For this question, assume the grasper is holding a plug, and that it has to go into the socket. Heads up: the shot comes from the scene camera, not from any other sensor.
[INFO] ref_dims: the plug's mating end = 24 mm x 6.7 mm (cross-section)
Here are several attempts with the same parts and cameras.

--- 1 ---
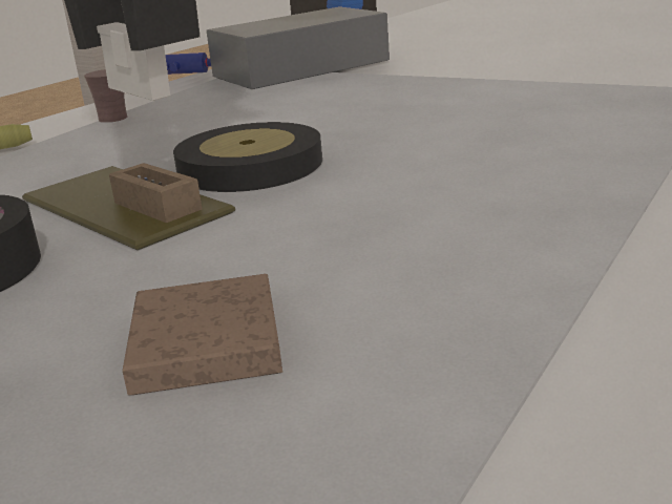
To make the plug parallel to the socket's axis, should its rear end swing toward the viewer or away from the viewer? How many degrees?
Away, 3.3°
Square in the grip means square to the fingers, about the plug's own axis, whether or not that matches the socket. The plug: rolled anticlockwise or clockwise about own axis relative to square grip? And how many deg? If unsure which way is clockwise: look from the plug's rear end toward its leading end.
0.0°
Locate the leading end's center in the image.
(139,92)
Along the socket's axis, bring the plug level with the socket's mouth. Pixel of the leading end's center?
(153,172)
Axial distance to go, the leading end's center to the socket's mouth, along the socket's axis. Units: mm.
26.6 mm

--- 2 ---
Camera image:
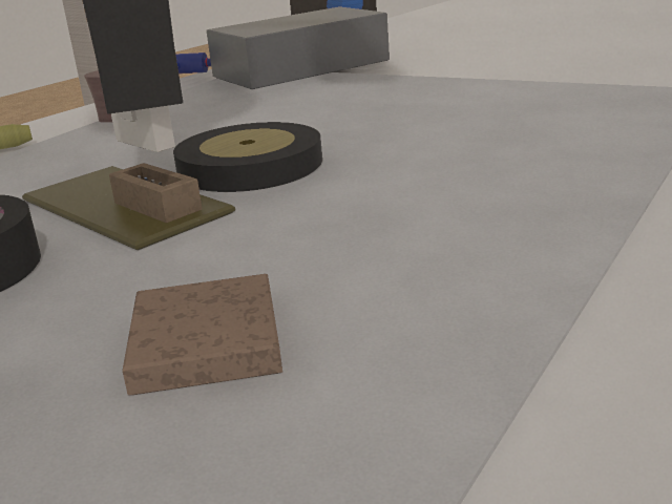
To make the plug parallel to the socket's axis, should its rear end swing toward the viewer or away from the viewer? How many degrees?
Away, 0.2°
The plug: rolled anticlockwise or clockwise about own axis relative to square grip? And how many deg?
Anticlockwise, 29.3°
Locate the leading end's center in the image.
(145,144)
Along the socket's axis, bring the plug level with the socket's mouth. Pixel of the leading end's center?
(151,176)
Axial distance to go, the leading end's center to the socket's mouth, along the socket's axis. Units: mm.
10.8 mm

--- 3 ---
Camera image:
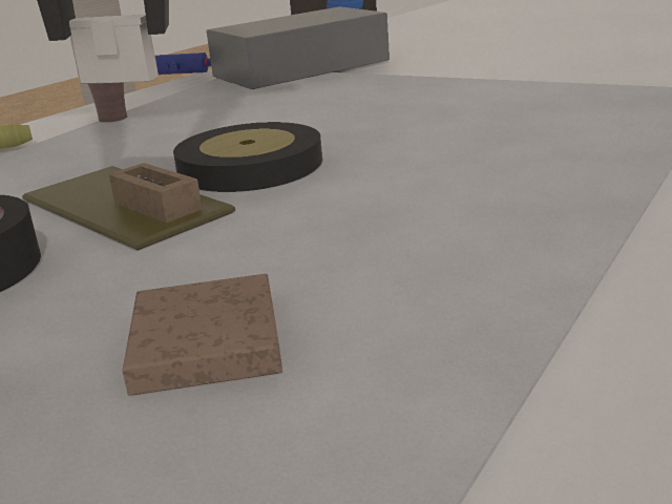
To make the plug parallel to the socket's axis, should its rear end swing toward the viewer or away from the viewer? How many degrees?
0.0°
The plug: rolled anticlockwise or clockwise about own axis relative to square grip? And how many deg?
Clockwise, 20.3°
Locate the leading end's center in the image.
(119,80)
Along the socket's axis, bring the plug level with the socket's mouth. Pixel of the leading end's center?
(136,167)
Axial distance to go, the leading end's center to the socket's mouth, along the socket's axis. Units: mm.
29.5 mm
